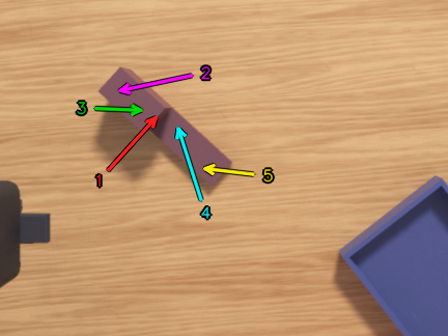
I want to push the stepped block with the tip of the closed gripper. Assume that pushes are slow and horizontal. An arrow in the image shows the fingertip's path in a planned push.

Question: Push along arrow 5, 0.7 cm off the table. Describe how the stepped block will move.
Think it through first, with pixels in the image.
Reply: The push goes from (253, 174) to (205, 168).
In the image, it goes mostly left.
The center of mass is at (150, 110).
The push's line passes below the center of mass.
Pushing left, below the center of mass, turns it clockwise.
Answer: It slides, and turns clockwise by about 10° (seen from above).
